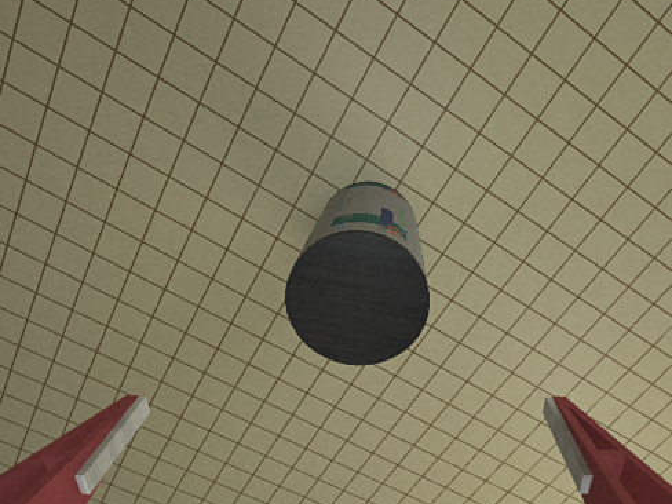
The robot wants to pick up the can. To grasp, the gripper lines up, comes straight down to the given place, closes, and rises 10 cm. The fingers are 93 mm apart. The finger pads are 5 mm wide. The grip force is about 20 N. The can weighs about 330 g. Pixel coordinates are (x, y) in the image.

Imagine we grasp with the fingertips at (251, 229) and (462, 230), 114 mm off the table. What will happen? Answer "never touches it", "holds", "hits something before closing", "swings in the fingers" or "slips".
slips
